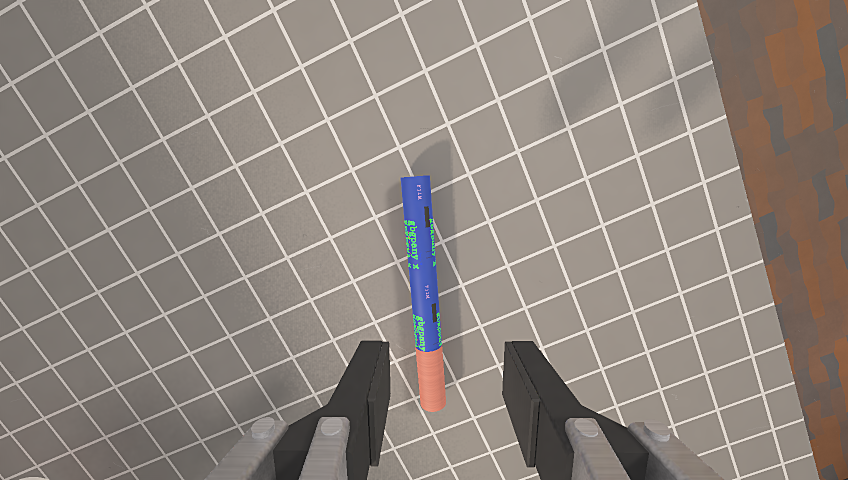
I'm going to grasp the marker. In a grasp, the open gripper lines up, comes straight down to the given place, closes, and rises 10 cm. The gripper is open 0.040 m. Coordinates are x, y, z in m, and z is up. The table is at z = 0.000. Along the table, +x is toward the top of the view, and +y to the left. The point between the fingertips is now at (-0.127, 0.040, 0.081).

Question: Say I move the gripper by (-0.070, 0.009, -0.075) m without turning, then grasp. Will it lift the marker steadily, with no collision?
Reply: Yes

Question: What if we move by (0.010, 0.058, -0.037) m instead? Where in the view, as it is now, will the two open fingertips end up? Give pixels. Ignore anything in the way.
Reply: (274, 299) and (360, 299)

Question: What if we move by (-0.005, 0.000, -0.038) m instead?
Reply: (399, 329) and (483, 329)
